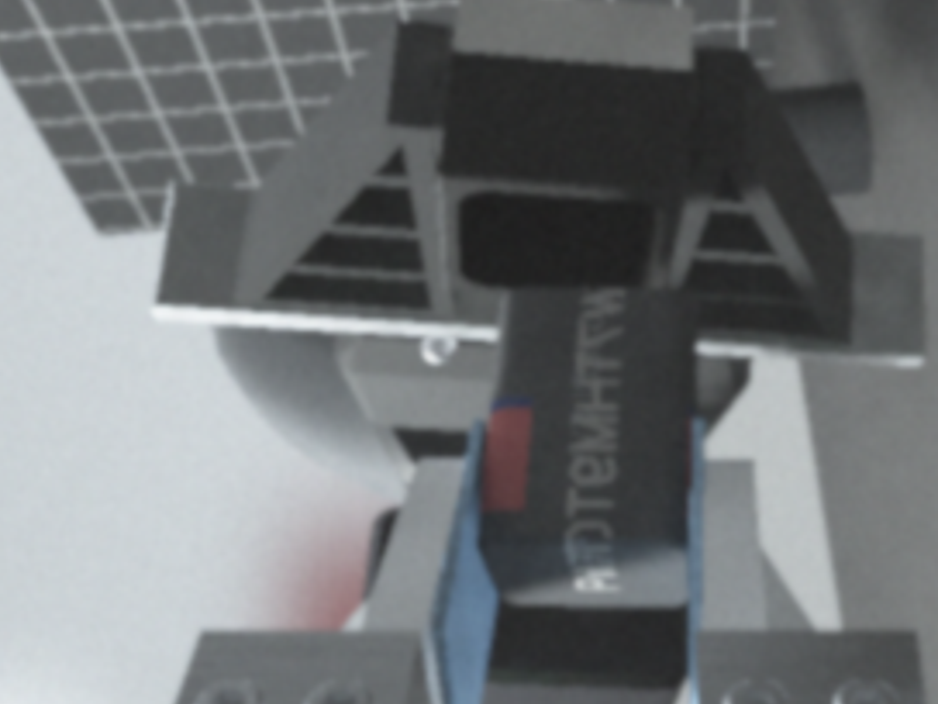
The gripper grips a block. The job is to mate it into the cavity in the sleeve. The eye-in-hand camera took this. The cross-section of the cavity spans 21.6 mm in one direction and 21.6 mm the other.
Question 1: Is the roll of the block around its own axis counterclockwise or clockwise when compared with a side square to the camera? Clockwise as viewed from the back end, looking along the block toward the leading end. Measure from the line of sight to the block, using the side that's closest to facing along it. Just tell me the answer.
counterclockwise
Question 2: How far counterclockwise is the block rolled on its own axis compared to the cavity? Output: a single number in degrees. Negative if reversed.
8
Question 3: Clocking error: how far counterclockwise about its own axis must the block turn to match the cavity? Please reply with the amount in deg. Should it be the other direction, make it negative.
-8
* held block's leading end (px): (603, 328)
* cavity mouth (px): (558, 246)
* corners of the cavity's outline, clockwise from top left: (456, 187), (669, 203), (649, 298), (458, 286)
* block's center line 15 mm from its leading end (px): (595, 464)
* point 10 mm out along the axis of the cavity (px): (552, 330)
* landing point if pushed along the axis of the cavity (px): (608, 249)
